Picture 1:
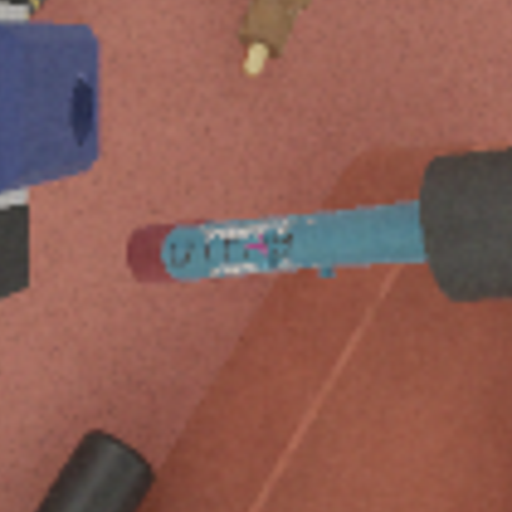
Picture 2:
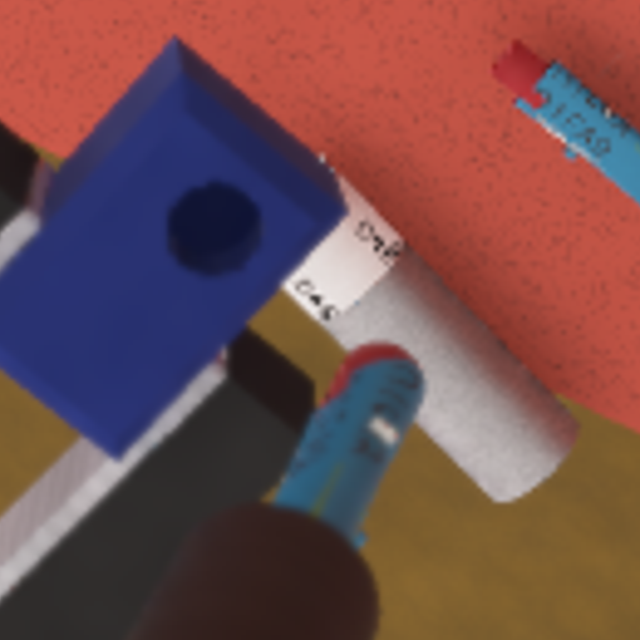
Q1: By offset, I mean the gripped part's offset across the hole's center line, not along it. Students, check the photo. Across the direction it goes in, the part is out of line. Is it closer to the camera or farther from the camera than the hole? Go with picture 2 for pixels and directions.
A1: Farther
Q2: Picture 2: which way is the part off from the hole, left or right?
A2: right
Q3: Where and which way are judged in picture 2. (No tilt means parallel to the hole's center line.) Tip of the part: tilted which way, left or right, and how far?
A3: 18° to the right
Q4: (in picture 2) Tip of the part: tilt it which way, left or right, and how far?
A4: 18° to the left
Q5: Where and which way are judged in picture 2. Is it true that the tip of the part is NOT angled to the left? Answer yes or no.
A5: yes
